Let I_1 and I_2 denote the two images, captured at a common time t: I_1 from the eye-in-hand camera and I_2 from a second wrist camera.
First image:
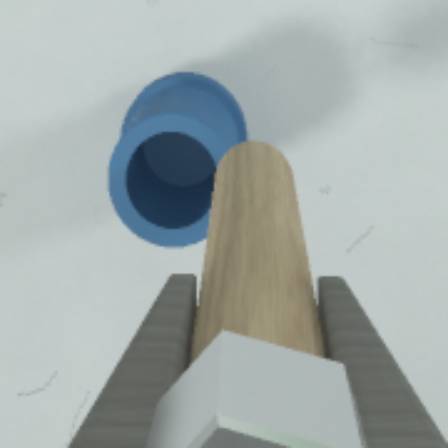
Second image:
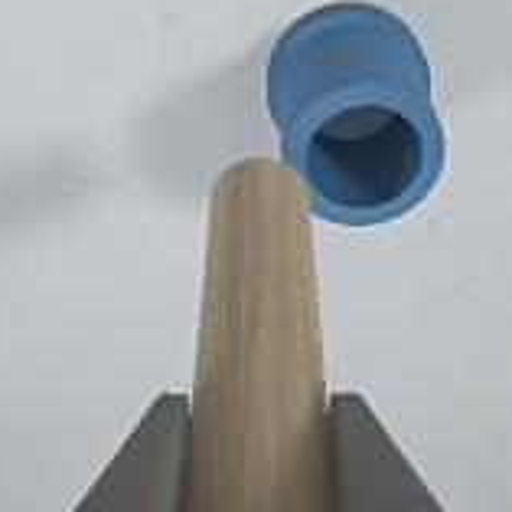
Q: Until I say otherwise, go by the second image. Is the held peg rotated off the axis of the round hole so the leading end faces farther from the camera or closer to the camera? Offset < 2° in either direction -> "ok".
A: ok
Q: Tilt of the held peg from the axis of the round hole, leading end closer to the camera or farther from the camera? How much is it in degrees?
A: 0°
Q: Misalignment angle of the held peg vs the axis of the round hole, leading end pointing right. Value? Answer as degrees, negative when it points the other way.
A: 0
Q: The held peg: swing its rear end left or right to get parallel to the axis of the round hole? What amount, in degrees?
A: 0°
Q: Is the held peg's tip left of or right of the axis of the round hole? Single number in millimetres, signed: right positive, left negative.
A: -16.6
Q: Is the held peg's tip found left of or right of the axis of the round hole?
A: left
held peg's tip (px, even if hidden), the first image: (254, 178)
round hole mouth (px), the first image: (171, 179)
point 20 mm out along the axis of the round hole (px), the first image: (159, 219)
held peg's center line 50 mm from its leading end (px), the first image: (257, 320)
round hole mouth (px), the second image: (364, 158)
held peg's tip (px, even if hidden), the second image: (259, 194)
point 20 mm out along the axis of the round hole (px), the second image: (379, 228)
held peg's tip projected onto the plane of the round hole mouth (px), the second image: (259, 174)
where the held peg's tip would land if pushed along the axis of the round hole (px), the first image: (254, 168)
